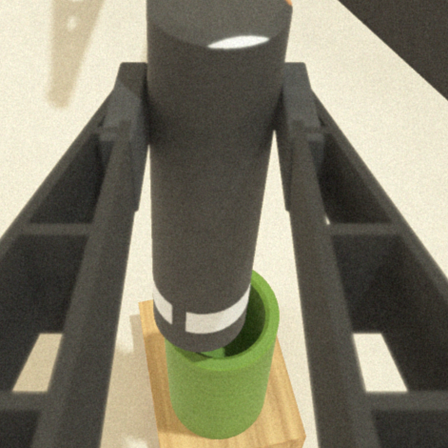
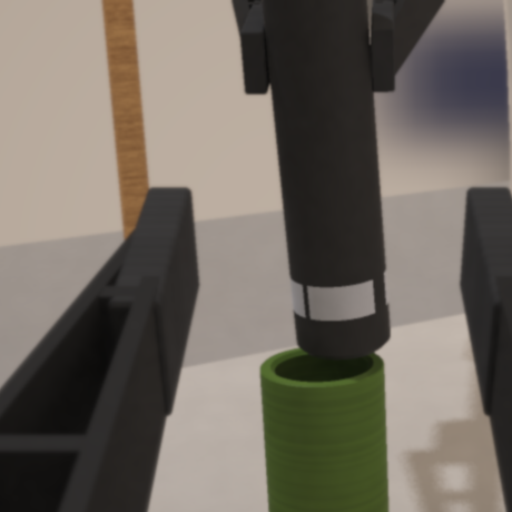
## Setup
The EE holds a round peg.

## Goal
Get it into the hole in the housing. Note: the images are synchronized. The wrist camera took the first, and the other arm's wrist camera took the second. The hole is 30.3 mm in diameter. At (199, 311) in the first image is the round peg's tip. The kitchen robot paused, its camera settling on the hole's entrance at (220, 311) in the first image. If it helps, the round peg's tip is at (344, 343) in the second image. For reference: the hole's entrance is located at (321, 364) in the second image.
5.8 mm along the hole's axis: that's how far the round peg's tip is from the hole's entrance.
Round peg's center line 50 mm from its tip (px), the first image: (205, 216)
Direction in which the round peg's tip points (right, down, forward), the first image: [-0.05, 0.73, 0.68]
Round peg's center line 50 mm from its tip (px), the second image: (331, 190)
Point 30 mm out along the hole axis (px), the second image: (317, 272)
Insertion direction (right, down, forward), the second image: [0.04, 0.97, 0.24]
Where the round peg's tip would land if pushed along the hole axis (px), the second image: (344, 360)
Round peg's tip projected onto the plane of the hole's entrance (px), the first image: (199, 319)

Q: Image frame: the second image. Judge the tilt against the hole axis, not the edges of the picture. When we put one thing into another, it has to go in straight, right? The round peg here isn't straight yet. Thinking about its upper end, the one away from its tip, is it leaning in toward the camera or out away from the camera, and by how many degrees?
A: In toward the camera, 4 degrees.

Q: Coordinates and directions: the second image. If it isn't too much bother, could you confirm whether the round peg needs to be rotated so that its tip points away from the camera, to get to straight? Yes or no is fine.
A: No

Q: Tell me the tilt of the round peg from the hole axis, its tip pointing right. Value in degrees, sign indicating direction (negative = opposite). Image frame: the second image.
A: +2

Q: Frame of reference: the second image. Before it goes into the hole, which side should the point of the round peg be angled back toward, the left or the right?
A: It should be angled back toward the left.

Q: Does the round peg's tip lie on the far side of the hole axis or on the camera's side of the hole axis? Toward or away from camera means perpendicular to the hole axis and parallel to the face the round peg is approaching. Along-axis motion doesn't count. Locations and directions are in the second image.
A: Far side
